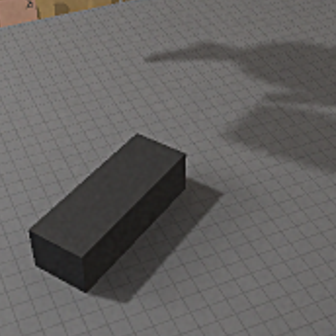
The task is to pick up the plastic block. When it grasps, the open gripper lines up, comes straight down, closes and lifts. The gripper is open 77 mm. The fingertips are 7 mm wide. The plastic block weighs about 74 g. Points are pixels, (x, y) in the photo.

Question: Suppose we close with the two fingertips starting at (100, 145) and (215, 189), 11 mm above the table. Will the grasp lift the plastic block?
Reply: Yes.
